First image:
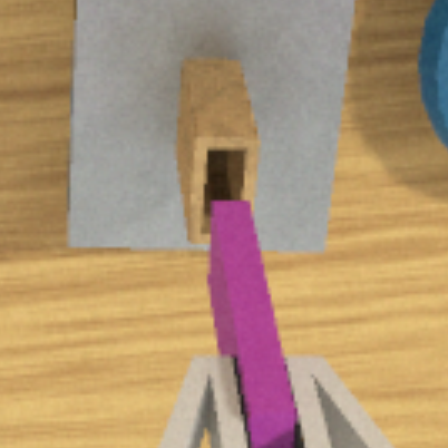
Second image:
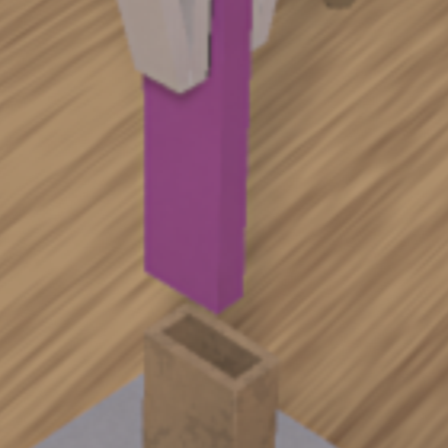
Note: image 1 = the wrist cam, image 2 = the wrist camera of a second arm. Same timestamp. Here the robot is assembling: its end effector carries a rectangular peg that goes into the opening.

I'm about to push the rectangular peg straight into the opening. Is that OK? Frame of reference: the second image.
Not yet. Move the rectangular peg 2.6 mm right and 2.1 mm to the near side. Then slide it straight in.
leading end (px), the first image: (228, 242)
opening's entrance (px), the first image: (223, 191)
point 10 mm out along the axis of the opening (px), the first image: (230, 226)
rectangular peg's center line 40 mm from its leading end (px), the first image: (261, 417)
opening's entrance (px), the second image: (211, 345)
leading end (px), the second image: (193, 283)
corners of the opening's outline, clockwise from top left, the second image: (160, 331), (189, 312), (263, 359), (234, 379)
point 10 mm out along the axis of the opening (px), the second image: (214, 283)
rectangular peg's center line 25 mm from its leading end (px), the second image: (195, 117)
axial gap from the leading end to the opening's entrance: 8.2 mm
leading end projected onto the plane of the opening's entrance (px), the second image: (191, 333)
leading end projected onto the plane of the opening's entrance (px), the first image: (222, 213)

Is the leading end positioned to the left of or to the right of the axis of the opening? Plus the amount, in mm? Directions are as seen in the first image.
left, 0.6 mm

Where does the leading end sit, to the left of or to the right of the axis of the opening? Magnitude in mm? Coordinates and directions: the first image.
left, 0.6 mm
